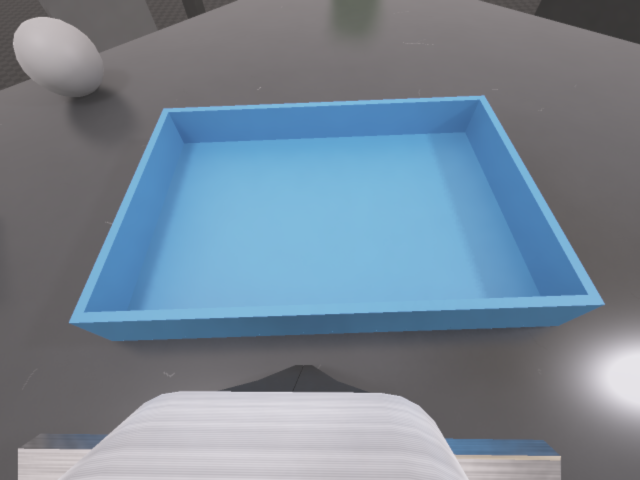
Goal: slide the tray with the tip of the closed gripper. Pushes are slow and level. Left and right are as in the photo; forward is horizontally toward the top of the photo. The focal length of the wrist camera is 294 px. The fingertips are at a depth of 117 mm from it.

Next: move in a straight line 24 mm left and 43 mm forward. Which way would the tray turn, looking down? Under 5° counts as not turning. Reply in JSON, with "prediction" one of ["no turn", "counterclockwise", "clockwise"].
{"prediction": "clockwise"}

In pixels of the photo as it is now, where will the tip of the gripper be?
[255, 278]

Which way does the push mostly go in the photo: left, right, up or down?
up
